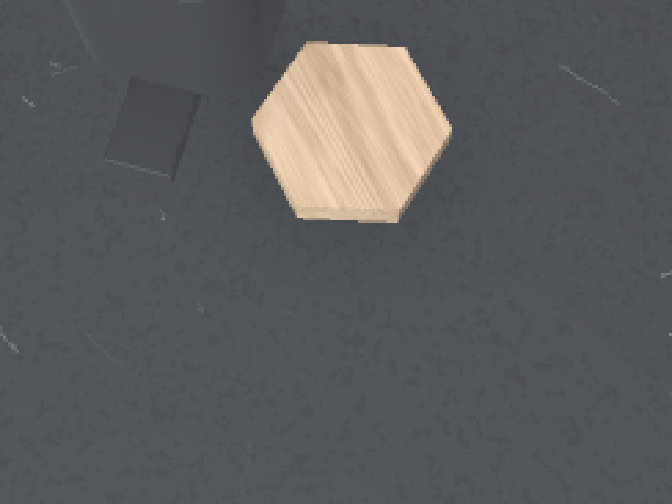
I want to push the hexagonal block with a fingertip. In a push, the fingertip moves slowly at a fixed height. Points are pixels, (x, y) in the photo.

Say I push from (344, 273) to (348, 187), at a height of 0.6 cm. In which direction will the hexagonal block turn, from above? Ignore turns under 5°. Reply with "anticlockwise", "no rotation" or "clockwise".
no rotation
